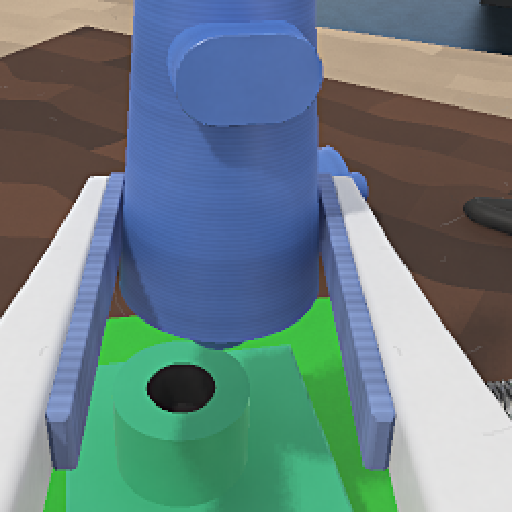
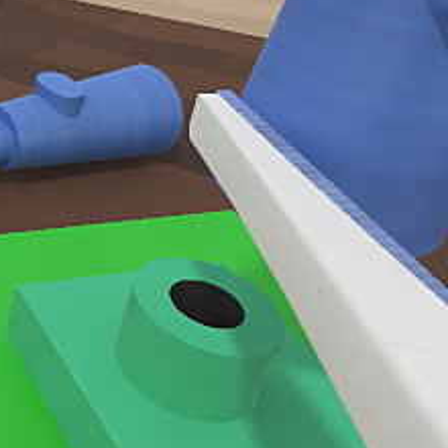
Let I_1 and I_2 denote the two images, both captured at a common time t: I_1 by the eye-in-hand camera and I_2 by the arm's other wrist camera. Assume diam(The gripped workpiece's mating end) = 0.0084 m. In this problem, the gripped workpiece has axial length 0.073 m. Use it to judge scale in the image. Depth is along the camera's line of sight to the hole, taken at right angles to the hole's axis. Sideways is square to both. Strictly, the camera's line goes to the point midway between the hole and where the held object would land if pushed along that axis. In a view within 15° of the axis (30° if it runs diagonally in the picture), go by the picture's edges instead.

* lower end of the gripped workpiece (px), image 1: (218, 328)
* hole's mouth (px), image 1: (181, 386)
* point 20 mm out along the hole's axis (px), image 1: (180, 268)
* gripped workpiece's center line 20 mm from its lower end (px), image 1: (221, 187)
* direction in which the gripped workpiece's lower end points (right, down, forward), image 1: [-0.02, 0.89, 0.46]
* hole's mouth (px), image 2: (206, 303)
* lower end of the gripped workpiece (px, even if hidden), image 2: (299, 244)
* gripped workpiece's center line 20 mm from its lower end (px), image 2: (357, 104)
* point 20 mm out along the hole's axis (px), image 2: (249, 185)
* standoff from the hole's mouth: 14.9 mm
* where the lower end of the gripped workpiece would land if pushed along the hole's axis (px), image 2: (262, 332)
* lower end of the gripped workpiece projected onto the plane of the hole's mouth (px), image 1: (216, 416)
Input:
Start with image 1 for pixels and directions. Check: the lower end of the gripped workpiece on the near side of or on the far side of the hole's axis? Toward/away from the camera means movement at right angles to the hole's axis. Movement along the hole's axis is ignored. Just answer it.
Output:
near side
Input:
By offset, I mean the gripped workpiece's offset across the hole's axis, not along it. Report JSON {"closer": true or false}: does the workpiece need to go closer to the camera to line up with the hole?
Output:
{"closer": false}
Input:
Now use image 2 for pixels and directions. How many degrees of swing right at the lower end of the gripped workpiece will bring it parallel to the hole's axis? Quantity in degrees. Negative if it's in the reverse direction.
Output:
0
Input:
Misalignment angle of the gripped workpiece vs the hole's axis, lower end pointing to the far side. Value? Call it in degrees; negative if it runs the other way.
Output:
0
